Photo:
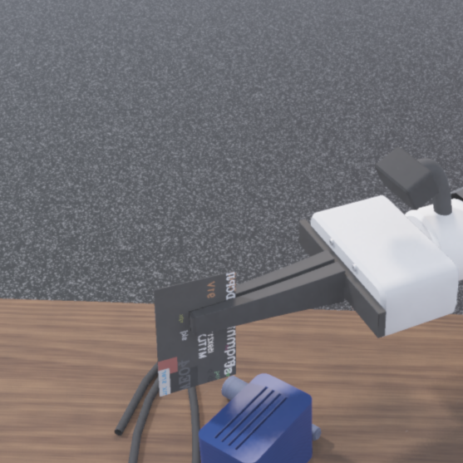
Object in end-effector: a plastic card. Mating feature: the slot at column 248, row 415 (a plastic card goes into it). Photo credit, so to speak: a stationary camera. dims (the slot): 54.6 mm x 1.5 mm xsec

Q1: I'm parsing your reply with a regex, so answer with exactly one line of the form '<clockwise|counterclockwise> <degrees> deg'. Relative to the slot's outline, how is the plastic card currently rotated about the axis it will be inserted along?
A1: clockwise 29 deg
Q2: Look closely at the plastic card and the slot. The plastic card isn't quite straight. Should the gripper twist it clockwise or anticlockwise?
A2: anticlockwise
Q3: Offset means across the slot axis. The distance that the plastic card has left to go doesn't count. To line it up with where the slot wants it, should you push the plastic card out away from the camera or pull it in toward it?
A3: Pull in
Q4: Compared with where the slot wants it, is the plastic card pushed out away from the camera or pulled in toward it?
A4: Pushed out
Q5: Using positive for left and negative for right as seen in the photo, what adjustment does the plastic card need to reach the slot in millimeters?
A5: -31.7 mm
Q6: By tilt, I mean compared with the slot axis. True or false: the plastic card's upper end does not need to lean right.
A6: true
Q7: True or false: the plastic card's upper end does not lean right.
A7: false
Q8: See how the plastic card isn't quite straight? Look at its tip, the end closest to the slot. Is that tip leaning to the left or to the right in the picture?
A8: Left
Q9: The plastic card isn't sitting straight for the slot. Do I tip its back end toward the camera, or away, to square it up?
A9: Toward
